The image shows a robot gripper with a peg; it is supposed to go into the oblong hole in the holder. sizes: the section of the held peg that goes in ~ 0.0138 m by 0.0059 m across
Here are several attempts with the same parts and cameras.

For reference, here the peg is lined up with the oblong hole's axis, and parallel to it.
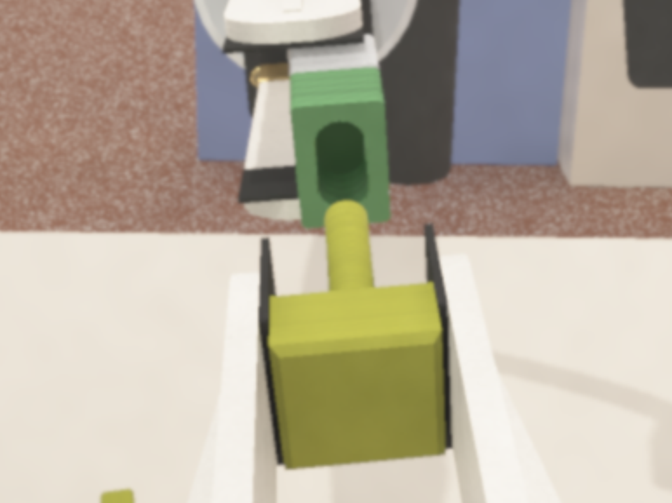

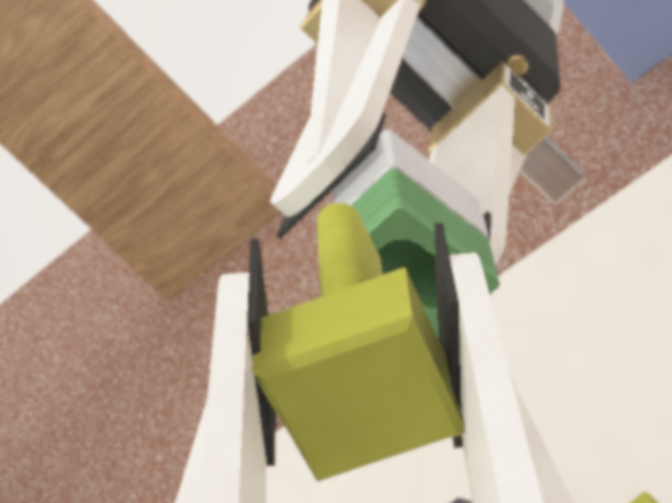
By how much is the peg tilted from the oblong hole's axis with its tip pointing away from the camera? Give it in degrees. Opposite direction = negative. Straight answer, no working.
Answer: 0.0

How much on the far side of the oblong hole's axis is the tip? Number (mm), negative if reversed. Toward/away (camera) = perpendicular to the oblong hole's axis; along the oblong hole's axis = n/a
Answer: -13

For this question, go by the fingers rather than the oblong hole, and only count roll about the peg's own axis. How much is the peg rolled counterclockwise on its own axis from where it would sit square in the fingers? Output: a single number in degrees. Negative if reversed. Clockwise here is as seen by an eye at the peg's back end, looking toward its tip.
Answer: 17.8

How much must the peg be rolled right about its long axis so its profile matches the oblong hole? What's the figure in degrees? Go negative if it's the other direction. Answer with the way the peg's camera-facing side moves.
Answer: -26.0

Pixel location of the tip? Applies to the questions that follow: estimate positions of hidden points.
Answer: (349, 238)

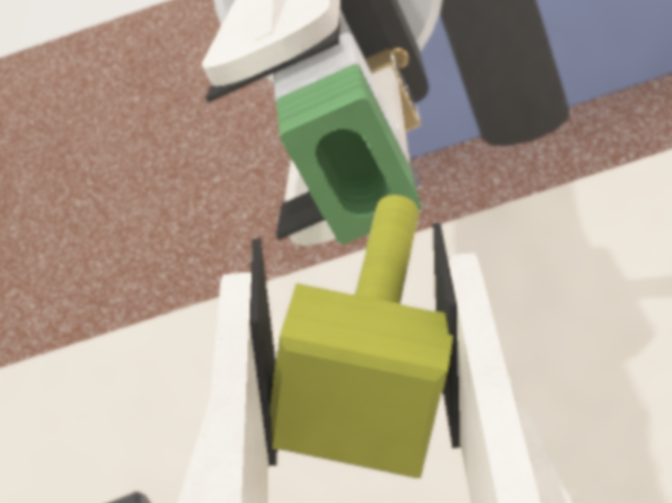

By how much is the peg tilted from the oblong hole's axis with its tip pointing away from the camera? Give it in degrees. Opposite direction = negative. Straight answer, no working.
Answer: -3.6

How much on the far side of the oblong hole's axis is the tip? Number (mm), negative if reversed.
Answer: 2

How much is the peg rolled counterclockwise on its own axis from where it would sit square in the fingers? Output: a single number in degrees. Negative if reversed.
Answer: -10.2

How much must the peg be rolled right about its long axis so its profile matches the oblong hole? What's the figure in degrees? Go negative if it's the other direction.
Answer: -31.1

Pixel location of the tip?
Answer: (394, 229)

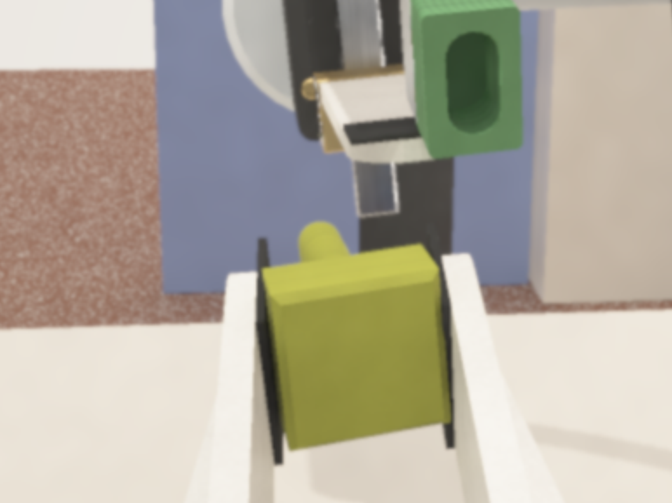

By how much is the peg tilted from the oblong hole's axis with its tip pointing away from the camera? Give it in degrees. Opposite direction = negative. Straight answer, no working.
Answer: 8.5

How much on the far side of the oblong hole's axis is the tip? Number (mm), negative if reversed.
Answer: 16

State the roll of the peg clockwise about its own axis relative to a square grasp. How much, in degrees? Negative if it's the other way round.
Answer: -1.2

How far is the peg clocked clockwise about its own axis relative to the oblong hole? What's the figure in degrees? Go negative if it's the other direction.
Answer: 0.2

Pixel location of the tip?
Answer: (321, 266)

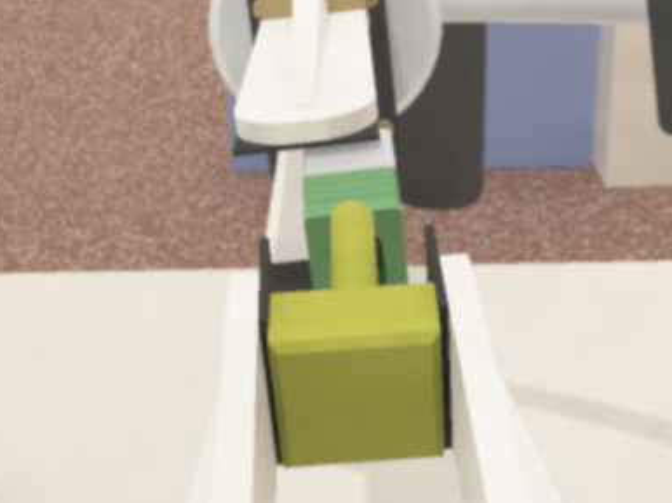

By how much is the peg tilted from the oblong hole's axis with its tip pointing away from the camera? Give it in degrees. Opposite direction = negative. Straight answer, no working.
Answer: 0.3

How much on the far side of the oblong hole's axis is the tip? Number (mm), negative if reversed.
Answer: -10

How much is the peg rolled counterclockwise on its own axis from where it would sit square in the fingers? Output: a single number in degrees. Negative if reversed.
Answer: 0.0

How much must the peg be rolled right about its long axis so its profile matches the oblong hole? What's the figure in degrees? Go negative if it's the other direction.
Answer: -2.4

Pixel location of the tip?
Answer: (353, 238)

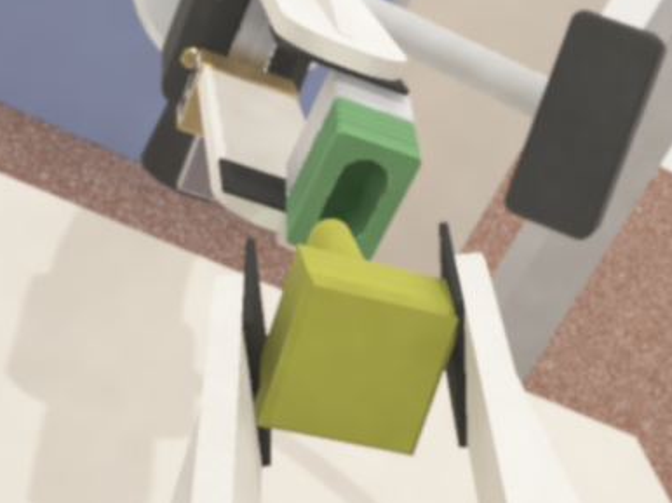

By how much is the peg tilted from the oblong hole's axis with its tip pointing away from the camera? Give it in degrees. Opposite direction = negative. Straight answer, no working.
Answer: 14.3

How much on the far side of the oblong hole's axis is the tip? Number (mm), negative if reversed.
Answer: -3

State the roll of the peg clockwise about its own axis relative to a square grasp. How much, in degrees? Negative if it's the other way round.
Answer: 22.5

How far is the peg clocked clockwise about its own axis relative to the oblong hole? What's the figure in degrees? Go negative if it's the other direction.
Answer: -3.5

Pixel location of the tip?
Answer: (320, 262)
